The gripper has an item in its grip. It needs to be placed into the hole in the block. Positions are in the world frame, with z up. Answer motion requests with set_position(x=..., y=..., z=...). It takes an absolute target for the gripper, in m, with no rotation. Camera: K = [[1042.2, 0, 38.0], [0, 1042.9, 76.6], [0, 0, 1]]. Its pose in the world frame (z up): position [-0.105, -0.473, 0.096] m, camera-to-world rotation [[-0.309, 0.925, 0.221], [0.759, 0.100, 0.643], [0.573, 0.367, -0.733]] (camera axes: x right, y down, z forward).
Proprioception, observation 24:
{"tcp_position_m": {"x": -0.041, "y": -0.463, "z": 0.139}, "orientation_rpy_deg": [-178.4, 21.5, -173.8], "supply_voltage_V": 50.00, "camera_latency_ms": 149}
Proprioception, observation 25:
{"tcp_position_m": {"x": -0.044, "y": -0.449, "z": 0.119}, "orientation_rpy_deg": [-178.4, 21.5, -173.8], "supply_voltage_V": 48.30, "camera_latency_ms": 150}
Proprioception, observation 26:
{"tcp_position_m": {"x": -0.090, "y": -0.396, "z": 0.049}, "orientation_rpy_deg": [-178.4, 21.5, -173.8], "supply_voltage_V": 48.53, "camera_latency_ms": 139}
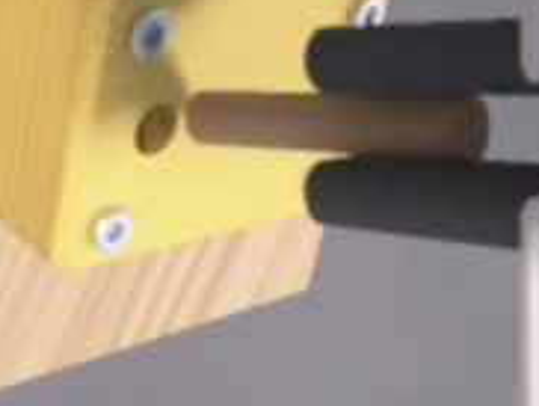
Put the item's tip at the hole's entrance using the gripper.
set_position(x=-0.087, y=-0.398, z=0.046)

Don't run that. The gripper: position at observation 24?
{"x": -0.041, "y": -0.463, "z": 0.139}
